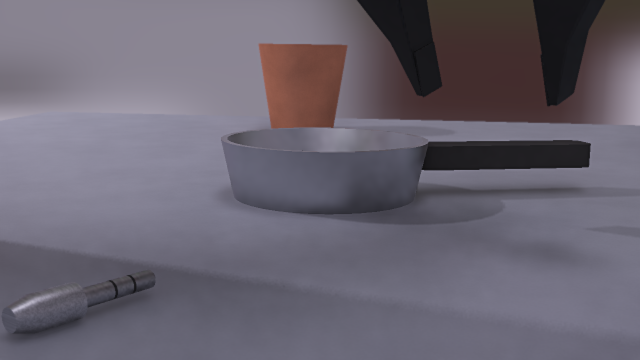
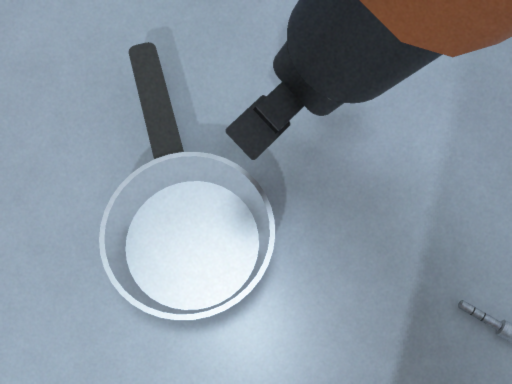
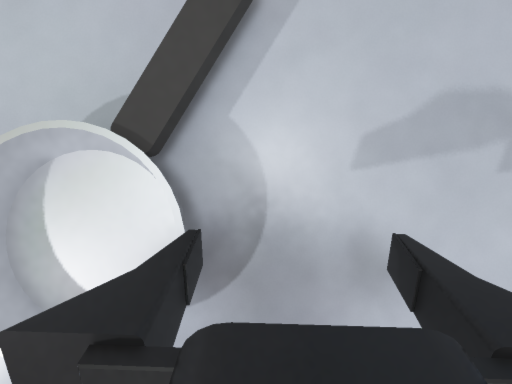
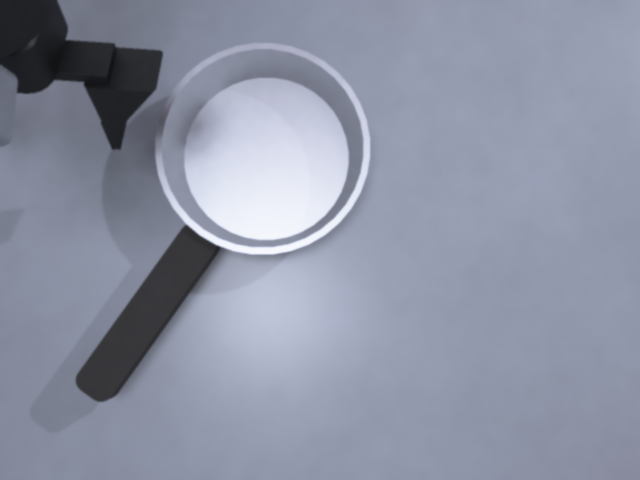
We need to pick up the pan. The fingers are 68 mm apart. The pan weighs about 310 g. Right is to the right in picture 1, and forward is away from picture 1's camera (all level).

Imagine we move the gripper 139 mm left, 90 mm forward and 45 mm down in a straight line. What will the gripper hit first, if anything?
The pan
